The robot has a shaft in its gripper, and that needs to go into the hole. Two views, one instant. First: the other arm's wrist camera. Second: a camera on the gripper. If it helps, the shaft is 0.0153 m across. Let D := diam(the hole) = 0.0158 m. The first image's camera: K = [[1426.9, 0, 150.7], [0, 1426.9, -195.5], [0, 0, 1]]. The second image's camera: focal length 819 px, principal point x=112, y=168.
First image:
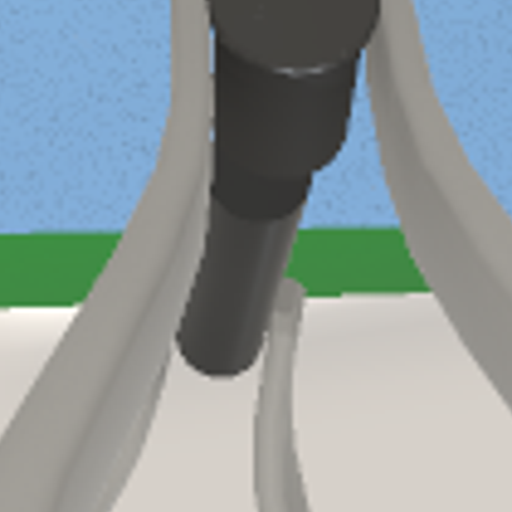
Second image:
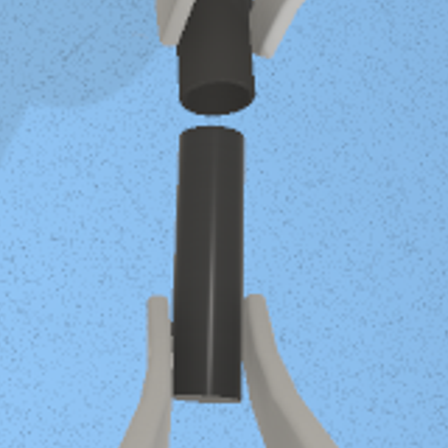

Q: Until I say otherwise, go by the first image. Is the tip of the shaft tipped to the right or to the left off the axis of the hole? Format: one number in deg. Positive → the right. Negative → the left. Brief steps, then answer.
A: Tip at x=257, y=170
50 mm back along its center line: x=224, y=311
If it were straight, that would be at x=244, y=330
The difference has a component of 22.2 px to the left
At about 6.06 px/mm, that's 22.2 / 6.06 = 3.7 mm
Its tail end leans asin(3.7 / 50) = 4° that way, so its tip points to the right
Final answer: 4

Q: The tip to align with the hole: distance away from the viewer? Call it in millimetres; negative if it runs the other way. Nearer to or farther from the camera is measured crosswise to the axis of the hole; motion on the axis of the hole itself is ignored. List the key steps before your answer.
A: The first image: tip at x=257, y=170, hole at x=279, y=119
The second image: tip at x=211, y=138, hole at x=217, y=99
Let g be the gap along the axis, d the offset away from the first image's camera, and s the offset to the right in the first image
s ≈ -2.4 mm
In the first image it looks 7.4 mm out along the axis: 0.54 g - 0.84 d - 0.01 s = 7.4
In the second image it looks 9.0 mm out along the axis: 0.88 g + 0.46 d + 0.11 s = 9.0
Solving: g = 11.3 mm, d = -1.5 mm
Final answer: 1.5

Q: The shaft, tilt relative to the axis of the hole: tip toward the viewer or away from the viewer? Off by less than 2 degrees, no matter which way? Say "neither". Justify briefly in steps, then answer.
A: Tip at x=257, y=170
50 mm back along its center line: x=224, y=311
If it were straight, that would be at x=244, y=330
The difference has a component of 15.1 px away from the viewer
At about 5.79 px/mm, that's 15.1 / 5.79 = 2.6 mm
Its tail end leans asin(2.6 / 50) = 3° that way, so its tip points toward the viewer
Final answer: toward

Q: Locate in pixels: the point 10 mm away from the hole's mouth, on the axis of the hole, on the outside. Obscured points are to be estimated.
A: x=276, y=159

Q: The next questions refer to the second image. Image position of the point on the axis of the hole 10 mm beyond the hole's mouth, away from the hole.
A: x=220, y=136

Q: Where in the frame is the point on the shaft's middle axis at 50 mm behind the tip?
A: x=206, y=354

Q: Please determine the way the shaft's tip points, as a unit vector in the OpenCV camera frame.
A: [0.07, -0.93, 0.35]

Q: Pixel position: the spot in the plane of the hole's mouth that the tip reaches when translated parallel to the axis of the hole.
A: x=208, y=96

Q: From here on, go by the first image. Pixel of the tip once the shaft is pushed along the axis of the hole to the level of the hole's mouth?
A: x=261, y=127

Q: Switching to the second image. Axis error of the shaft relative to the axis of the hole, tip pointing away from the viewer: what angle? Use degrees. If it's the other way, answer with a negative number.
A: -2

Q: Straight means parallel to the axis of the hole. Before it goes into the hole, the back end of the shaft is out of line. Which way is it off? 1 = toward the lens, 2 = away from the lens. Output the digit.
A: 2

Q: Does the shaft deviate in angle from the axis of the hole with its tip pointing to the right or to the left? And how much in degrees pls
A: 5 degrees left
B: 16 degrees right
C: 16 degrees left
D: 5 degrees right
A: D

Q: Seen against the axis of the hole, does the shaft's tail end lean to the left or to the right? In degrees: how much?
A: left, 5 degrees
